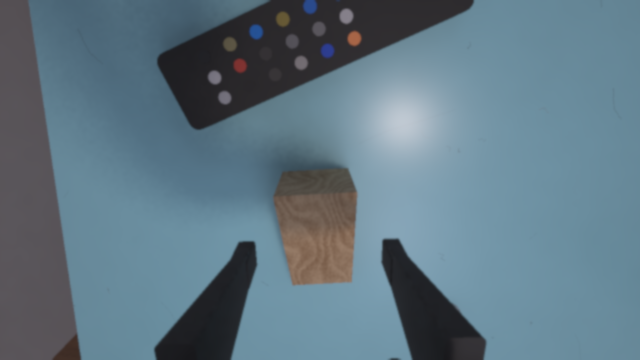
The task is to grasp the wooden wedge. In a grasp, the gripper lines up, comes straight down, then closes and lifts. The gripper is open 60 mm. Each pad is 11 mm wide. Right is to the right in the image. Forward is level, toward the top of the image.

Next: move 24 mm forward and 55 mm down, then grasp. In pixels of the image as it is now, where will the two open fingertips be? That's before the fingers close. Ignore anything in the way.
[269, 174] and [365, 172]

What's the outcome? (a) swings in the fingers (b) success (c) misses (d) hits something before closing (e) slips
b

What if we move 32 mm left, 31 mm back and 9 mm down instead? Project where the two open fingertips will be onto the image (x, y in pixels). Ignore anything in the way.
[203, 296] and [315, 294]

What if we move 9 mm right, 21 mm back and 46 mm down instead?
[285, 245] and [379, 243]

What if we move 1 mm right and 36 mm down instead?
[270, 222] and [371, 220]
